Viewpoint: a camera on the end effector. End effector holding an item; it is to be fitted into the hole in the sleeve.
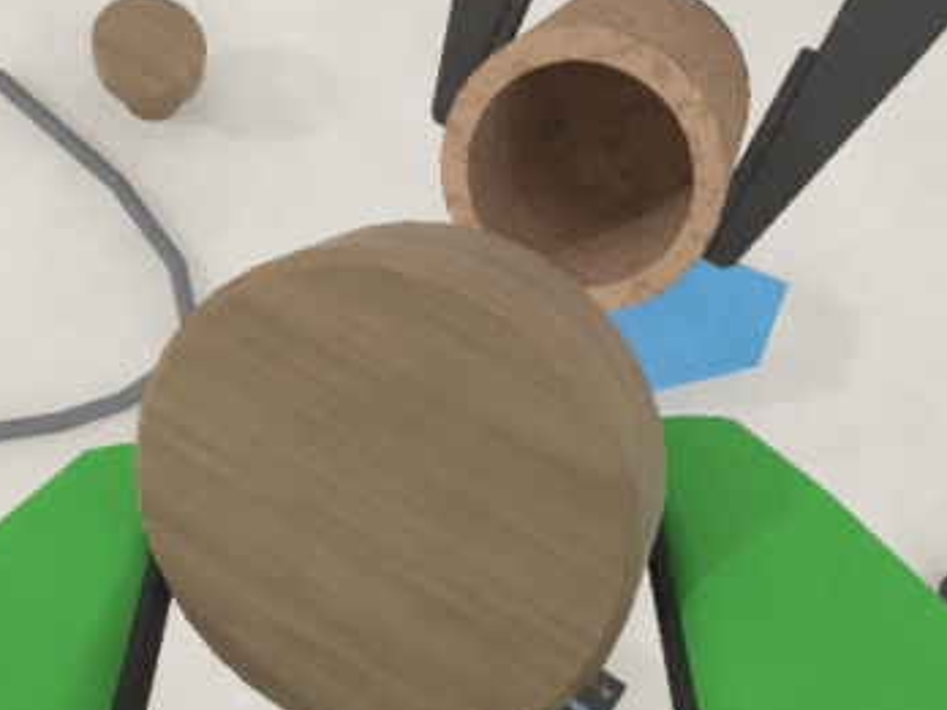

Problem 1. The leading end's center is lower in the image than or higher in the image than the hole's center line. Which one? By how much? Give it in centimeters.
1.1 cm lower

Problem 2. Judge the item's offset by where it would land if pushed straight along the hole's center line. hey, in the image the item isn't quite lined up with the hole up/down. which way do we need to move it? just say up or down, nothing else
up

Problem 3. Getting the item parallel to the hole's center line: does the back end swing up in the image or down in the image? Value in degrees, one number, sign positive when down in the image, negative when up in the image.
11

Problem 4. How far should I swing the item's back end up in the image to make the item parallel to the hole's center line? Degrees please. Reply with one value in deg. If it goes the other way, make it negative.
-11

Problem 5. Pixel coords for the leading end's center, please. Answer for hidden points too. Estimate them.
(510, 373)

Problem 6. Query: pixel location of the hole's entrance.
(577, 179)

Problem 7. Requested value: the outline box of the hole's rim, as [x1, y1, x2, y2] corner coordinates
[466, 60, 693, 287]

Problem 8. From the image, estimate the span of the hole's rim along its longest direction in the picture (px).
232

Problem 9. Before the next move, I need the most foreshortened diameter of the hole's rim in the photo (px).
221

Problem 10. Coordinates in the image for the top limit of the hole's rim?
(582, 60)

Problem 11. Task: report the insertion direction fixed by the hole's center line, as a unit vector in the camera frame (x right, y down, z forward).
[0.27, -0.47, 0.84]

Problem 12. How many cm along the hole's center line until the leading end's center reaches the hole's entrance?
3.1 cm

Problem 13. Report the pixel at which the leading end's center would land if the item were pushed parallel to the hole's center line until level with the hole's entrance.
(574, 263)
